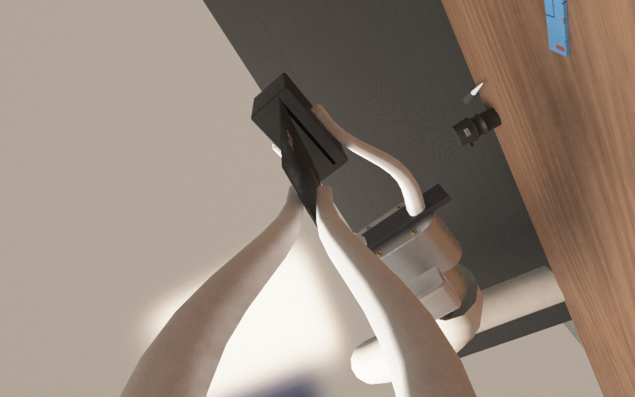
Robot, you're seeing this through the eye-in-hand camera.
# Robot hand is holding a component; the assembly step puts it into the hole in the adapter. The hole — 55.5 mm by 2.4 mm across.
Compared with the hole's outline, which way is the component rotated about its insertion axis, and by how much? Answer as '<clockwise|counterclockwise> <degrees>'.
clockwise 14.4
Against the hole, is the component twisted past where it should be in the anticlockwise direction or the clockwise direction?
clockwise
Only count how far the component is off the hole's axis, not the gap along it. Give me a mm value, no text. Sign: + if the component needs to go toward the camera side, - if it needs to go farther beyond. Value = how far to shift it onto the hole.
-2.1
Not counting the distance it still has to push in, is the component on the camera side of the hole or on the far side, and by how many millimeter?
On the camera side, 2.1 mm.
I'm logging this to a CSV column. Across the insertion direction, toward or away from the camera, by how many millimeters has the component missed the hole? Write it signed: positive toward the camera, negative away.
2.1
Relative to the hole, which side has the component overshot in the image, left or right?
Left
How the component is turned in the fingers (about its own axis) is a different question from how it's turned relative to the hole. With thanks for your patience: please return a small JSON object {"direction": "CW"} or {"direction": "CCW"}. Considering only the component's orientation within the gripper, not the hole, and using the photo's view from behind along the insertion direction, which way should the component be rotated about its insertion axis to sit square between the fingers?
{"direction": "CW"}
